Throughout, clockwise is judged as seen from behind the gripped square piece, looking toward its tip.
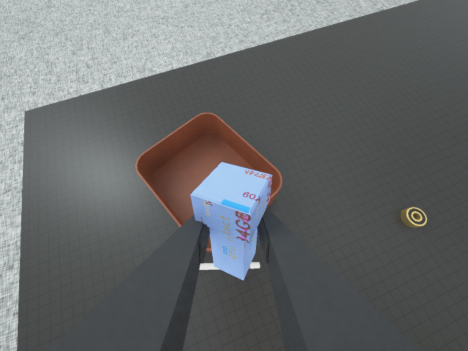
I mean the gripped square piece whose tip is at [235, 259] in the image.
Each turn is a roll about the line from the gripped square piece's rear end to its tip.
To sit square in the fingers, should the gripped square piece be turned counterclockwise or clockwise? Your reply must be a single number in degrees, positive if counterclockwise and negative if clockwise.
+26

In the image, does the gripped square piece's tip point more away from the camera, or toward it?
Away
